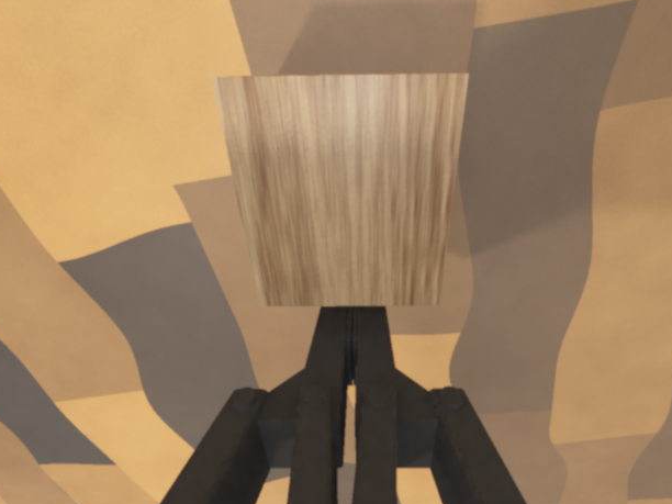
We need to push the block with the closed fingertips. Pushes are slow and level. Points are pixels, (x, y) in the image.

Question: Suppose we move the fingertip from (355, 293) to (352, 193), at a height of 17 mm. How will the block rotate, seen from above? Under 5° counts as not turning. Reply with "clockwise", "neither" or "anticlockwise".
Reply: neither

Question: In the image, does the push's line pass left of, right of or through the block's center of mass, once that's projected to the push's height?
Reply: Through it

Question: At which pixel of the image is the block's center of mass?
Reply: (350, 178)

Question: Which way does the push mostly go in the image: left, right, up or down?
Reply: up
